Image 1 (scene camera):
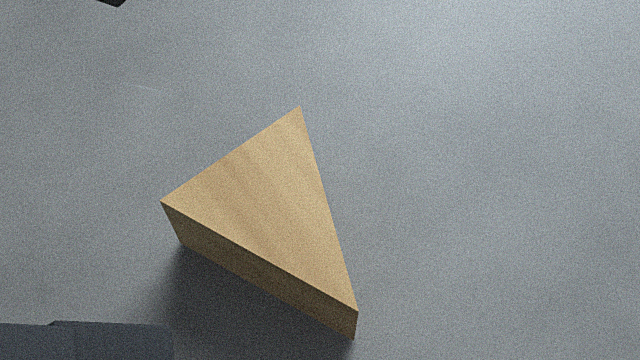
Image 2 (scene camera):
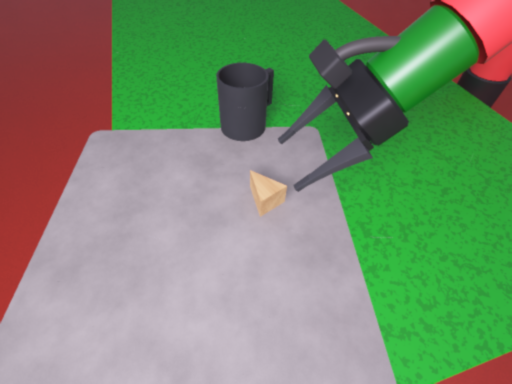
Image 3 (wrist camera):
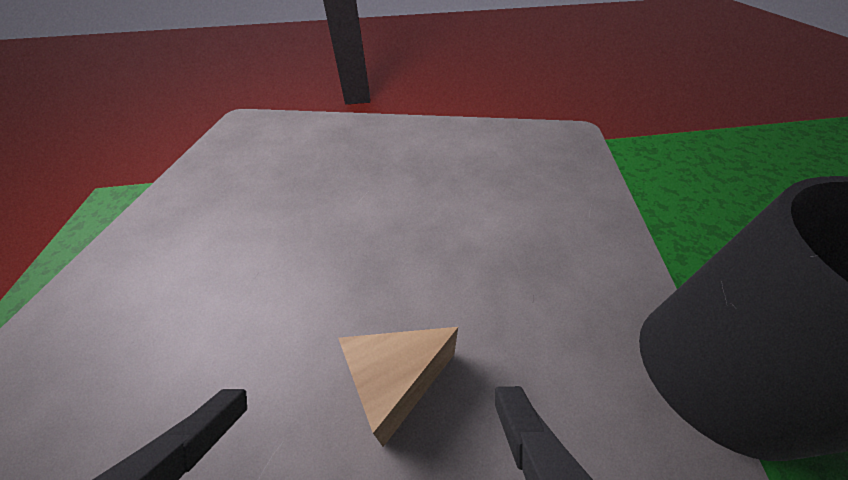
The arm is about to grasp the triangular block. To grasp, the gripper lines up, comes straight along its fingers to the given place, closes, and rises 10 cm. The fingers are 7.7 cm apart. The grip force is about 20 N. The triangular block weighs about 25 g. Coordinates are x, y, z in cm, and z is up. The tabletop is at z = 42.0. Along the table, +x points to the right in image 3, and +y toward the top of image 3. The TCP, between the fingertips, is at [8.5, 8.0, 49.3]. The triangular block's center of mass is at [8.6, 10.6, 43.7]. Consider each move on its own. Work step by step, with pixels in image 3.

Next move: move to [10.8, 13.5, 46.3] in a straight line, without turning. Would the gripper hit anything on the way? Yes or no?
Path of the gripper's tip: [370, 398] to [437, 295]
Height above the table: 7.3 cm to 4.3 cm
Nothing is in the way.
Answer: No

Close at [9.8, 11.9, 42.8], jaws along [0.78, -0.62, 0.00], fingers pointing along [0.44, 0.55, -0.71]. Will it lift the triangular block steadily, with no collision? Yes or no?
Open fingertips: [368, 315] and [479, 402]
Their height above the table: 0.8 cm
Way in: clear.
The fingers overlap it by 4.0 cm from their tips.
Width at the pads: 3.9 cm
Once gripped, the pads press on it head-on.
Weight: about 25 g
Center of mass: [394, 374]
The pads can hold that.
Answer: Yes
